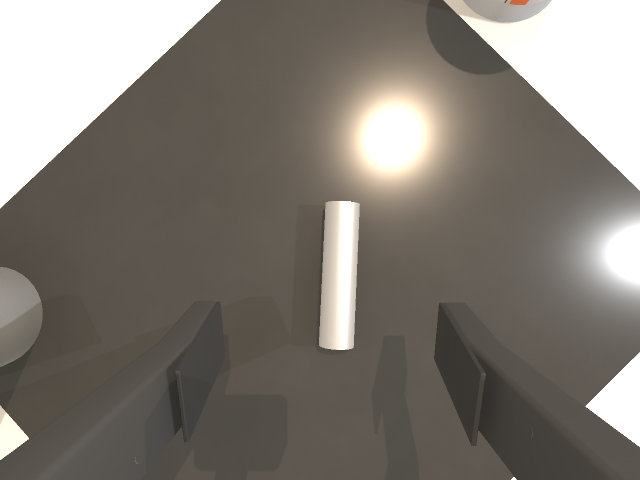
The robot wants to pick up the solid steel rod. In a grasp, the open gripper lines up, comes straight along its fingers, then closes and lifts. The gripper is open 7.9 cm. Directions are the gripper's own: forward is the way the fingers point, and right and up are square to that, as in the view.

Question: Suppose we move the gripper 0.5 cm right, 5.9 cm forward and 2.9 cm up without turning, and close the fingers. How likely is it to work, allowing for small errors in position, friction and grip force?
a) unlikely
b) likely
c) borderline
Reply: c

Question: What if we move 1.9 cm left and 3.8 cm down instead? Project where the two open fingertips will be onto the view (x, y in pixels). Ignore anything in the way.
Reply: (184, 413) and (381, 416)

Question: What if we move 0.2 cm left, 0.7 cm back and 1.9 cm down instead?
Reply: (217, 385) and (432, 387)
